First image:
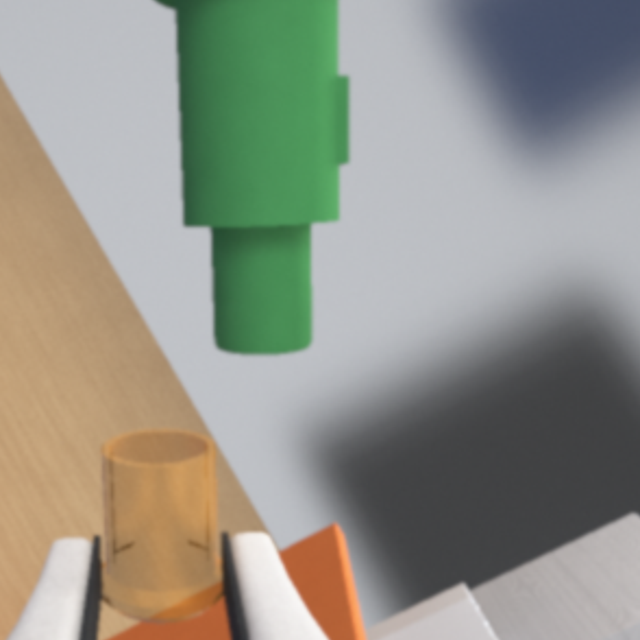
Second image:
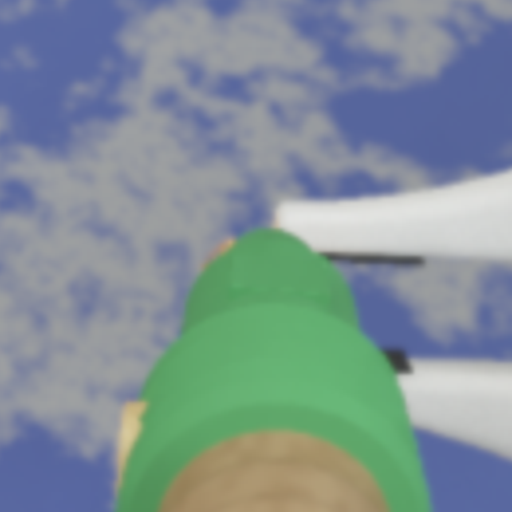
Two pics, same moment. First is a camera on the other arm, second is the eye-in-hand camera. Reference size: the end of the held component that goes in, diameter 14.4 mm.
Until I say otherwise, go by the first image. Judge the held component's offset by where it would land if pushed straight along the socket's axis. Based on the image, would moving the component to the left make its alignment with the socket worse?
No

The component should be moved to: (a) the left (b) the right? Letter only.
a

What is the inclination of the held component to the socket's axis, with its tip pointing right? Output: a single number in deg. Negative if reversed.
1

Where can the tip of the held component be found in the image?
x=262, y=345

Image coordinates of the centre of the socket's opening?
x=158, y=446

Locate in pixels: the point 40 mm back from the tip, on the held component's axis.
x=257, y=62

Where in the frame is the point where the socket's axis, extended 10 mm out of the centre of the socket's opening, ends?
x=156, y=382

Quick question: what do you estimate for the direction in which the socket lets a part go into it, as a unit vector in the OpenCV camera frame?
[0.03, 0.99, 0.16]

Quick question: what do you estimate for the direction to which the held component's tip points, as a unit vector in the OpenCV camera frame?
[0.04, 0.99, 0.16]

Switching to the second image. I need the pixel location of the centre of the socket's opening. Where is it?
x=254, y=339

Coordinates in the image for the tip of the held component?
x=269, y=274

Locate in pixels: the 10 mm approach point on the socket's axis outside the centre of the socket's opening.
x=254, y=364

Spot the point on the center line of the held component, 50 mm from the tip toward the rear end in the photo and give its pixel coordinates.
x=272, y=434

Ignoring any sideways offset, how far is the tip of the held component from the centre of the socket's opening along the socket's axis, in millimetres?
15.4 mm

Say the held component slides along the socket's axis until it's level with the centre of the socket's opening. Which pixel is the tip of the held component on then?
x=269, y=242

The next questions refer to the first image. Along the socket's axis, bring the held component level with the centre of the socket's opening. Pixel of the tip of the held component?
x=263, y=445
